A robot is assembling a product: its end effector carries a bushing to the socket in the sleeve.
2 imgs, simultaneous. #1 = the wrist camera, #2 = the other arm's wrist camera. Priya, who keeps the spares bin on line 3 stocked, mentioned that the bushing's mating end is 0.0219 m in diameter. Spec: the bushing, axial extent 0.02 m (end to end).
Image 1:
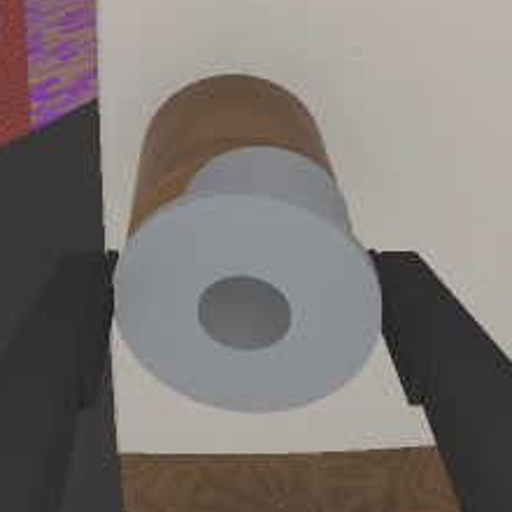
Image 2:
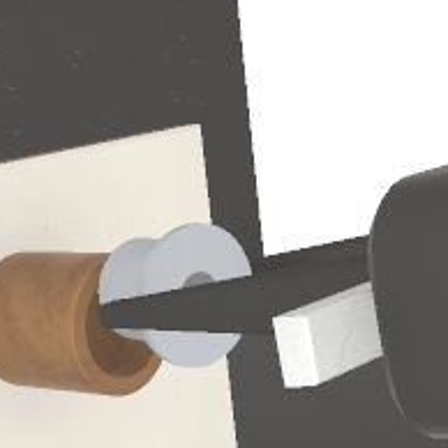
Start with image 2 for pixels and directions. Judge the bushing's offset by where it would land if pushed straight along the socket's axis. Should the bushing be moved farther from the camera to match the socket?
No
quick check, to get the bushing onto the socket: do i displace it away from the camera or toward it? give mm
toward the camera, 1 mm
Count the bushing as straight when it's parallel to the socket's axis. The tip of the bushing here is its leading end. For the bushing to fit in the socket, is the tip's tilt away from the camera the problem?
Yes
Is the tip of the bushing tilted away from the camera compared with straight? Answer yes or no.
yes
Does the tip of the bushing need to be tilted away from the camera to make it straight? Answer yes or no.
no
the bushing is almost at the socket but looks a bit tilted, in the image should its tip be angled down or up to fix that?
its tip should be angled down.
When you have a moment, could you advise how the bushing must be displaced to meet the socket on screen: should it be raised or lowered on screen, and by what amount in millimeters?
Lowered, 8 mm
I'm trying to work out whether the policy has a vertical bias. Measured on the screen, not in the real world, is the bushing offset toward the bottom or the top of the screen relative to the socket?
Top
